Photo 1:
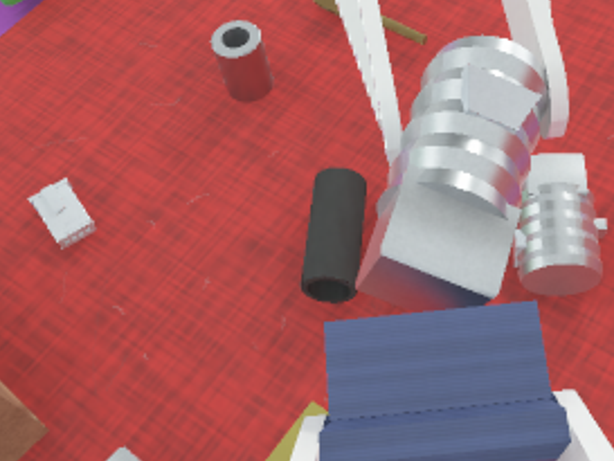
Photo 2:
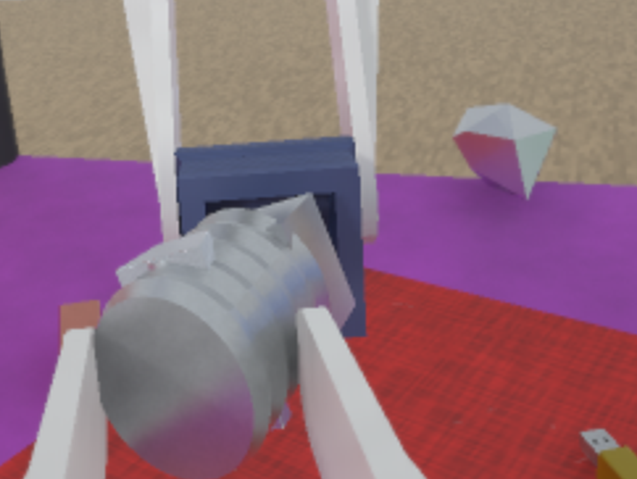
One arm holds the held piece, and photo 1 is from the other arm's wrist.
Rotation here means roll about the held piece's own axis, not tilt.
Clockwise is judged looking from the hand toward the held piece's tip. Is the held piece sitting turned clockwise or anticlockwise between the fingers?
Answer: anticlockwise
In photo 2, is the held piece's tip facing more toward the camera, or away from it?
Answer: away
